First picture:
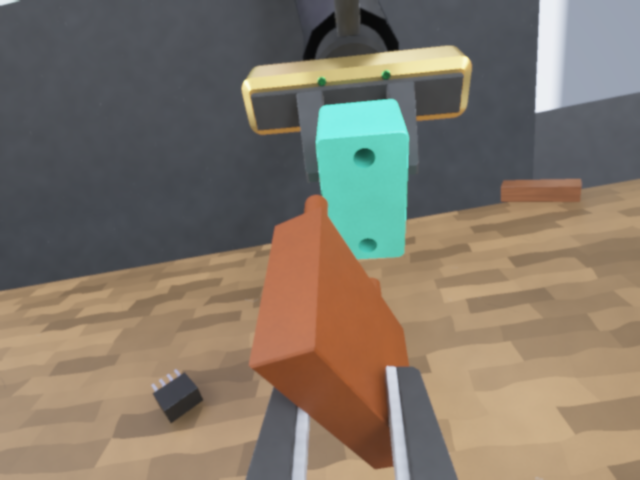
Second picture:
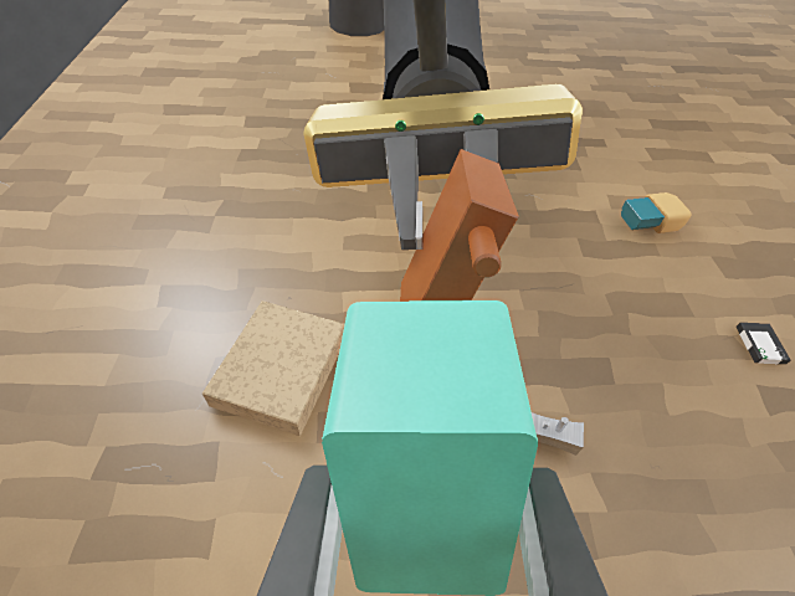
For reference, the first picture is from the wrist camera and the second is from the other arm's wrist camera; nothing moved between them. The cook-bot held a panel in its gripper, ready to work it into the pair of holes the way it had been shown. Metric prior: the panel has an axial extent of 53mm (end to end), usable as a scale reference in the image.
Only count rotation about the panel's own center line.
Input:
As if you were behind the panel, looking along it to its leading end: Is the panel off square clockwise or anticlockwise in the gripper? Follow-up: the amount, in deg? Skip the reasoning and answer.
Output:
anticlockwise, 25°
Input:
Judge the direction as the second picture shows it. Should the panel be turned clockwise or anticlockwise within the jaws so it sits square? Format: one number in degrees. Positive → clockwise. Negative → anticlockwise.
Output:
-25
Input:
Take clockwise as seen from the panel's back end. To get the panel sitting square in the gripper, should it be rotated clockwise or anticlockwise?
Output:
clockwise
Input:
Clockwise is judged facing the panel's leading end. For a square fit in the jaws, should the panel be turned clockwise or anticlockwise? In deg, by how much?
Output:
anticlockwise, 25°
